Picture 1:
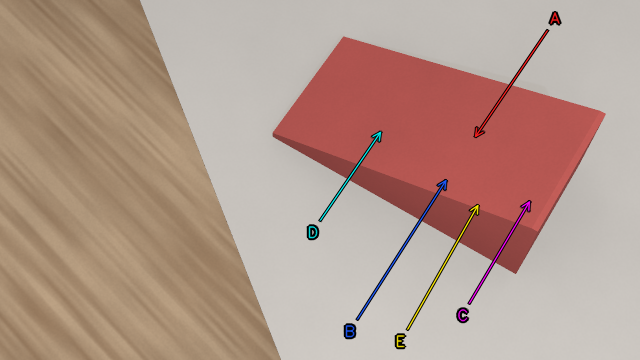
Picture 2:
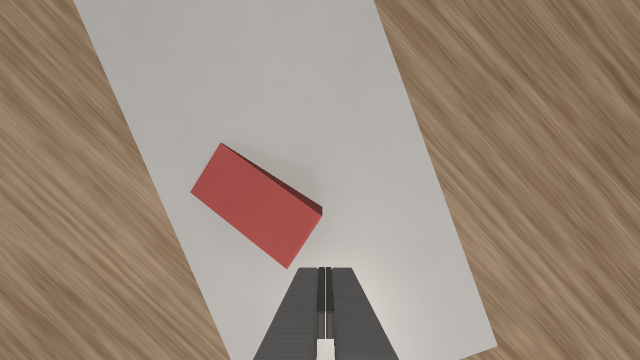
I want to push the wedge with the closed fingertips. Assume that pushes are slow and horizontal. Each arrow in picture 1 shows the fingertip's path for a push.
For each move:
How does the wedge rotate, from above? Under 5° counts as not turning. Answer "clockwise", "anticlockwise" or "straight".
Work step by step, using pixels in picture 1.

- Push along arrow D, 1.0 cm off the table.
Center of mass: (463, 153)
Path: (320, 220) to (380, 132)
Looking along the push, its line passes 2.8 cm left of the center of mass.
Pushing on the left turns it clockwise.
Answer: clockwise
